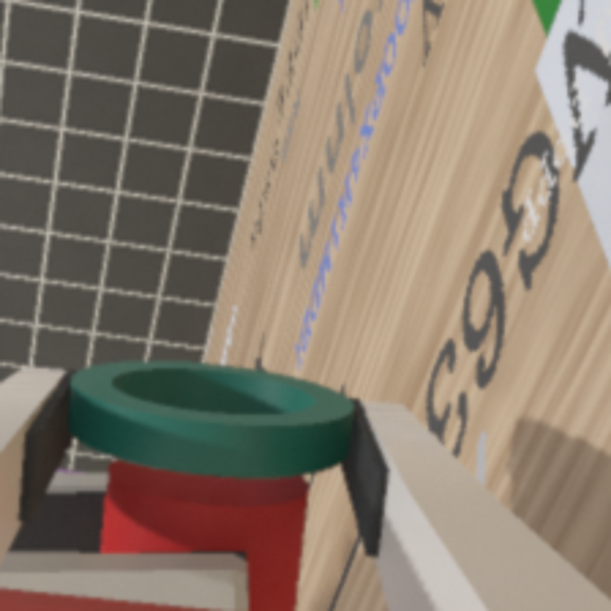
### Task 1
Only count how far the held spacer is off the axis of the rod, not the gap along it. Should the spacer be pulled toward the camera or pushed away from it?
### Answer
pulled
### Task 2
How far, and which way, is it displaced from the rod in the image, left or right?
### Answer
0.6 mm left
